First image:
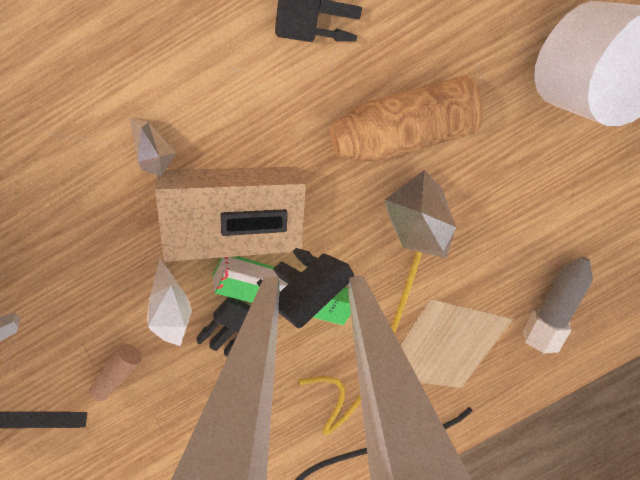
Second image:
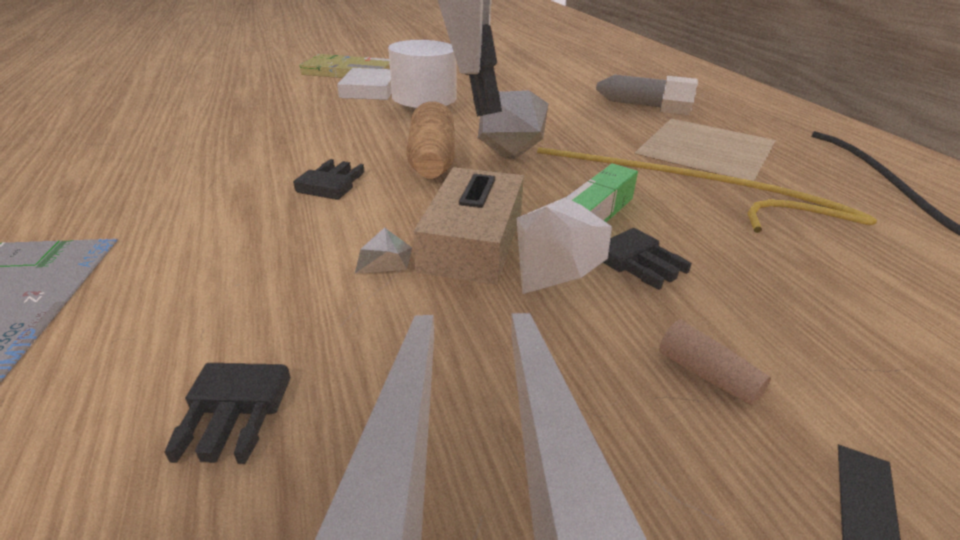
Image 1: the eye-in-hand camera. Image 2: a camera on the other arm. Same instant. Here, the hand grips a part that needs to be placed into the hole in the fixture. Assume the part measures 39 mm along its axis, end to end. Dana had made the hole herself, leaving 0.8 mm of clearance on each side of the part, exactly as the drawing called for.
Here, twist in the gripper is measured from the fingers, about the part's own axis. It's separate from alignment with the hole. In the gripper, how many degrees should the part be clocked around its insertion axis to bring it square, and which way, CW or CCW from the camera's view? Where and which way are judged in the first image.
32° CW
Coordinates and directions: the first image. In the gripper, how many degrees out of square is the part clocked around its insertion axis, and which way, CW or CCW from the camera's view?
32° CCW
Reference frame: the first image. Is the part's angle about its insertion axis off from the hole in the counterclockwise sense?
Yes.
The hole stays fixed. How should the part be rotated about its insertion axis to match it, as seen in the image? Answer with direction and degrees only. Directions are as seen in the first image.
clockwise 31 degrees
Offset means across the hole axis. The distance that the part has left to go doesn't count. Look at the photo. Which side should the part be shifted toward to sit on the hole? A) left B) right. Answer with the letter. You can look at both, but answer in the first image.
A
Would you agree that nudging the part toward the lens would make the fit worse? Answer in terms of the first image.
No
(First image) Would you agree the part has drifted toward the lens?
No
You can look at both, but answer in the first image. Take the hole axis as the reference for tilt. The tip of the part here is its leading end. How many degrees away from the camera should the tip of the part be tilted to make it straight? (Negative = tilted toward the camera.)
-13°
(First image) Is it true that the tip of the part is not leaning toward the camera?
Yes
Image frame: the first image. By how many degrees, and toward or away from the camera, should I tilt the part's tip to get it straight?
13 degrees, toward the camera.
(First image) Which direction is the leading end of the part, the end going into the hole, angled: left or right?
left
